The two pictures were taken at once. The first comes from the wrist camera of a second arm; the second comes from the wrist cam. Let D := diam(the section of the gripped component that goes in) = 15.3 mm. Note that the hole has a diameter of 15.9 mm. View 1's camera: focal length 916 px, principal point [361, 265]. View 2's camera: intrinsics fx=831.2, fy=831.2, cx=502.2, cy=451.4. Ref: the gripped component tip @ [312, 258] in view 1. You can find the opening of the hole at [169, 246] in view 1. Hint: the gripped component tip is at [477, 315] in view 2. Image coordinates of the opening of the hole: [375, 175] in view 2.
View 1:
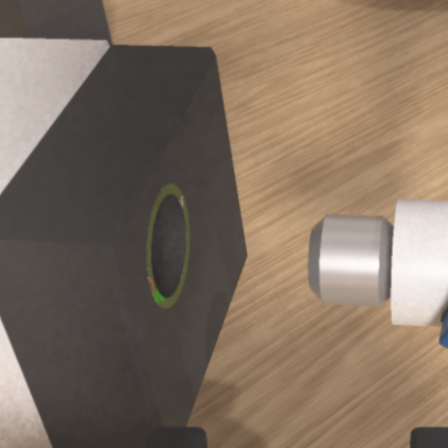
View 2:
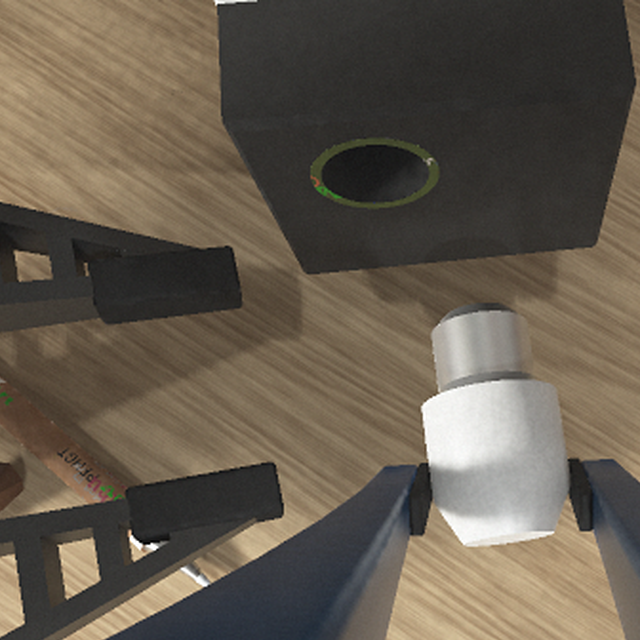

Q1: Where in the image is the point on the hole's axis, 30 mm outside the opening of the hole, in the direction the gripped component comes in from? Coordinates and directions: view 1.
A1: [365, 256]
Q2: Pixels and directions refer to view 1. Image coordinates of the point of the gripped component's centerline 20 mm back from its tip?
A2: [431, 263]
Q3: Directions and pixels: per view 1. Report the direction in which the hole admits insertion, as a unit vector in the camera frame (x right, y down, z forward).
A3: [-0.99, -0.05, 0.13]
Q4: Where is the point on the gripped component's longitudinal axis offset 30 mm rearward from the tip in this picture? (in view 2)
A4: [503, 502]
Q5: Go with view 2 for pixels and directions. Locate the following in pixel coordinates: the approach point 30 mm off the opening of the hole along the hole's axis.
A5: [391, 367]
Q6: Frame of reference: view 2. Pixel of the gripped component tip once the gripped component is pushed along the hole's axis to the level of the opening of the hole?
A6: [466, 206]
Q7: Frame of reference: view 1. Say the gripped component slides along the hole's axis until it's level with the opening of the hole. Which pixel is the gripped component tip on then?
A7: [203, 252]
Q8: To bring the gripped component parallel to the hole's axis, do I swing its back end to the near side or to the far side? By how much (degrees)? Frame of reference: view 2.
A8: Near side, 1°
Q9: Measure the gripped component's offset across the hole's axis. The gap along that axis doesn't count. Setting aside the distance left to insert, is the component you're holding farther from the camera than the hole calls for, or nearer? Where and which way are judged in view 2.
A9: Farther
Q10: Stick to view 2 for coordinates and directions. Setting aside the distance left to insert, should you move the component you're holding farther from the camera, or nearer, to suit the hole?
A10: Nearer
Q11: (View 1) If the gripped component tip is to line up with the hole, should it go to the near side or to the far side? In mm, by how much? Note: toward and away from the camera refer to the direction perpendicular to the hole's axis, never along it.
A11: Near side, 17.5 mm
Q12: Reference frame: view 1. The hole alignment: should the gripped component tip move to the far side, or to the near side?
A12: Near side
